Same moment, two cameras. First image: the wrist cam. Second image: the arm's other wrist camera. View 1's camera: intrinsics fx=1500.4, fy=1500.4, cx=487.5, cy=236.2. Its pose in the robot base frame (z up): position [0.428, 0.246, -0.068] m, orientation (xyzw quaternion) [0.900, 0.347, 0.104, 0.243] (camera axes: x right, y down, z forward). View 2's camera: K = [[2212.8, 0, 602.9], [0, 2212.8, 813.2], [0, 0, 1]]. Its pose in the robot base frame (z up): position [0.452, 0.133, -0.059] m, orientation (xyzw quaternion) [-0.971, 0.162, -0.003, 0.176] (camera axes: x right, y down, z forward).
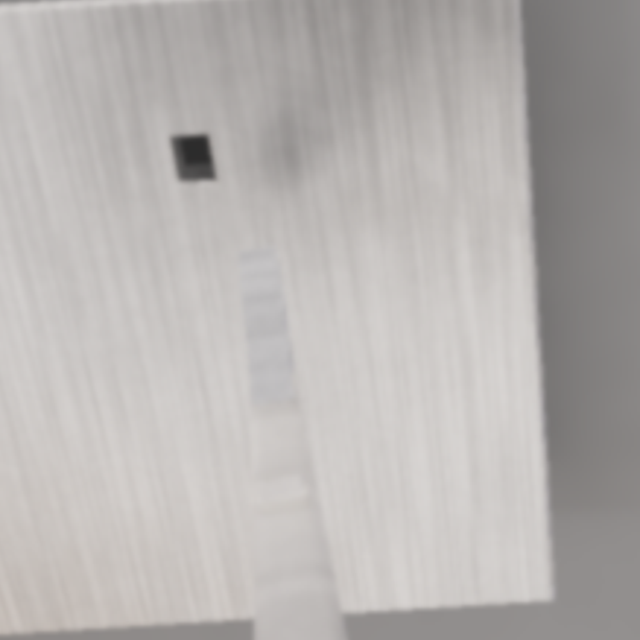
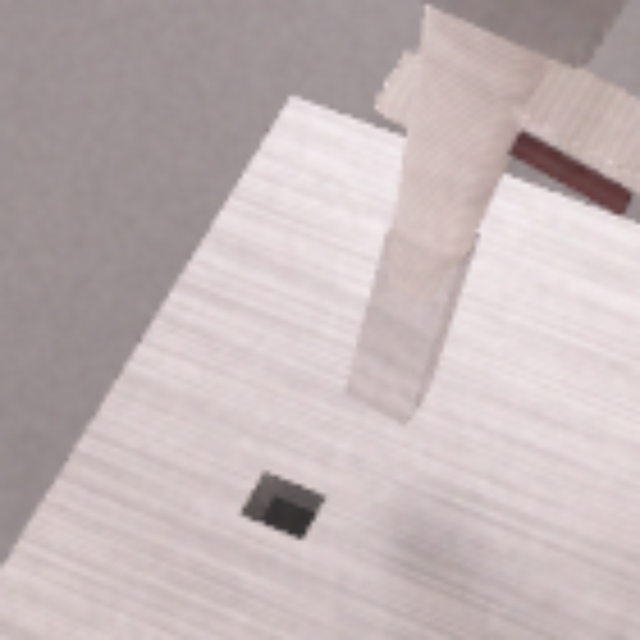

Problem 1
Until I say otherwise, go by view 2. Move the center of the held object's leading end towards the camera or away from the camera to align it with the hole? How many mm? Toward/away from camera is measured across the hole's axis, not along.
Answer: 0.1 mm towards
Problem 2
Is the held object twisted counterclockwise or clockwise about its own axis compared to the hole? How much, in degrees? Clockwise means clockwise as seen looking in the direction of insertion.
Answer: 0°
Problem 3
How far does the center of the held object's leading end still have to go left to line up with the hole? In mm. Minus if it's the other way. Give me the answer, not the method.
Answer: 7.1
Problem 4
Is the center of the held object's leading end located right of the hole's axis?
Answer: Yes
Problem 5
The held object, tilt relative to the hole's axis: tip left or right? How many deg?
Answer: 17° left
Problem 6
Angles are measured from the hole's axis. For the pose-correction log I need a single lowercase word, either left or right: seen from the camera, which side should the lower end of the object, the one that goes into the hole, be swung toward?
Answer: right
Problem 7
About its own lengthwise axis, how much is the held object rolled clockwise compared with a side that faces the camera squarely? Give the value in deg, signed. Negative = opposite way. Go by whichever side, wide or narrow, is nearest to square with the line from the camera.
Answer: 13
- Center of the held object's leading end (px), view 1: x=260, y=265
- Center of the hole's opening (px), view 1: x=193, y=159
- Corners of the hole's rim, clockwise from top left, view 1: x=168, y=137, x=208, y=134, x=217, y=181, x=178, y=184
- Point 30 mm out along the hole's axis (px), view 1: x=112, y=409
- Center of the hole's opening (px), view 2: x=282, y=504
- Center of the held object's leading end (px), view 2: x=386, y=393
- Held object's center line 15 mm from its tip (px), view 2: x=437, y=220
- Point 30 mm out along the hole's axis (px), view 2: x=149, y=166
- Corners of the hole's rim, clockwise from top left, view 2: x=264, y=469, x=326, y=495, x=301, y=538, x=239, y=512
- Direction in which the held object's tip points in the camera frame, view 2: [-0.24, 0.36, 0.90]
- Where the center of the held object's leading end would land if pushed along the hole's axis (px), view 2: x=405, y=462
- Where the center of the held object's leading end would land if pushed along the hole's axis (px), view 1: x=271, y=214
